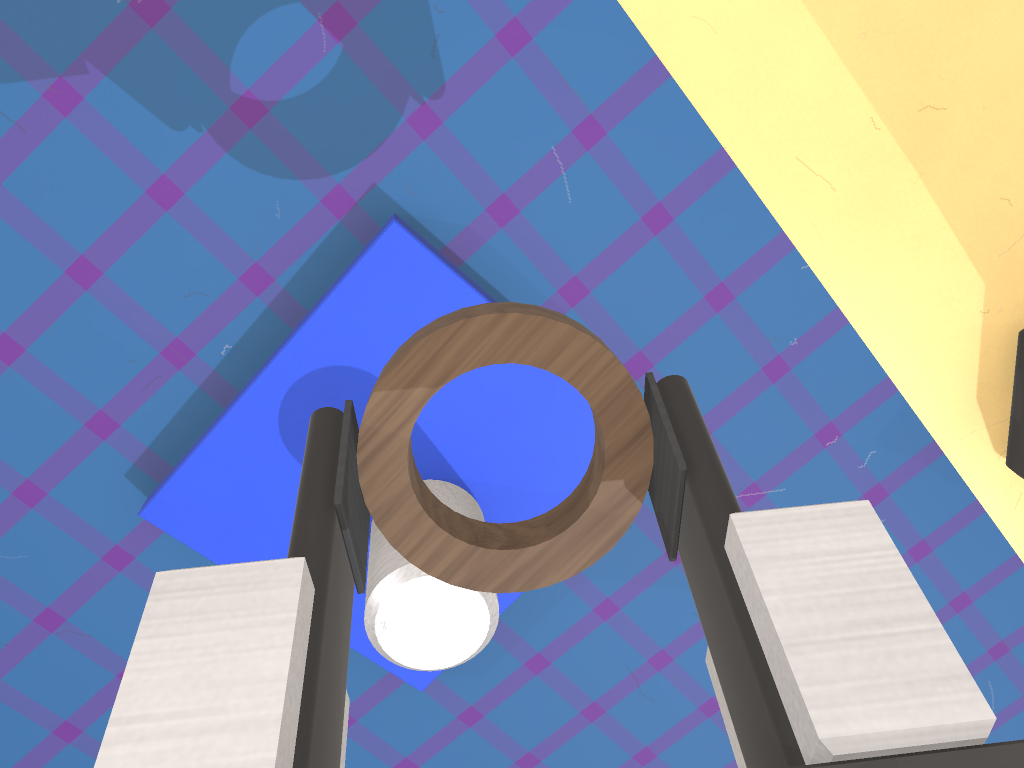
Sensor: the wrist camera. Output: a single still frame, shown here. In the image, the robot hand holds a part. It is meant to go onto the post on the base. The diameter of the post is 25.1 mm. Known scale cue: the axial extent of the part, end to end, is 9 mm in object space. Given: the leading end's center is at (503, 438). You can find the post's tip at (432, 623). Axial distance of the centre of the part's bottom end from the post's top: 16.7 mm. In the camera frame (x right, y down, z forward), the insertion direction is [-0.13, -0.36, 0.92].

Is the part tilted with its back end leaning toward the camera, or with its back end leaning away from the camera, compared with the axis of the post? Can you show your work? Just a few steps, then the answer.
If it were straight, the part would be seen about 26° from end-on
It's seen about 19° from end-on
Its back end leans 26 - 19 = 7° toward the camera, so its leading end points away from the camera
So: toward
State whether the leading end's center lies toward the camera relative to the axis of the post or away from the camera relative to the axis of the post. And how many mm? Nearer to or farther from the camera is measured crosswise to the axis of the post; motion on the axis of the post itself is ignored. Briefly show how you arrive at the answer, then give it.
Leading end at (503, 438), post at (432, 623)
Gap along the axis ≈ 16.7 mm
Pushed straight on, it lands at (492, 396)
Its miss has a component of 217.0 px toward the camera
Scale that way ≈ 4.98 px/mm
Offset = 217.0 / 4.98 = 43.6 mm
So: 43.6 mm toward
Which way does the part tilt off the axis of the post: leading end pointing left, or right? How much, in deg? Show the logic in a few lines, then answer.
Leading end at (503, 438)
10 mm back along its center line: (507, 462)
If it were straight, that would be at (511, 469)
The difference has a component of 3.4 px left
At about 7.34 px/mm, that's 3.4 / 7.34 = 0.5 mm
Its back end leans asin(0.5 / 10) = 3° that way, so its leading end points right
So: 3 degrees right
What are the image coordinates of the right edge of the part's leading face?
(639, 423)
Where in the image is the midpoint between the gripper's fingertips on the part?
(503, 432)
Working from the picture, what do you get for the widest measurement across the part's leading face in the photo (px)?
276
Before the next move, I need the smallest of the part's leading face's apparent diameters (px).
260
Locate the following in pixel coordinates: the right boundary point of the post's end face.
(489, 615)
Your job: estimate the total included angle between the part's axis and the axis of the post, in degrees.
7
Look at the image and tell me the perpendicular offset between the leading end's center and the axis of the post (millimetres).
46.2
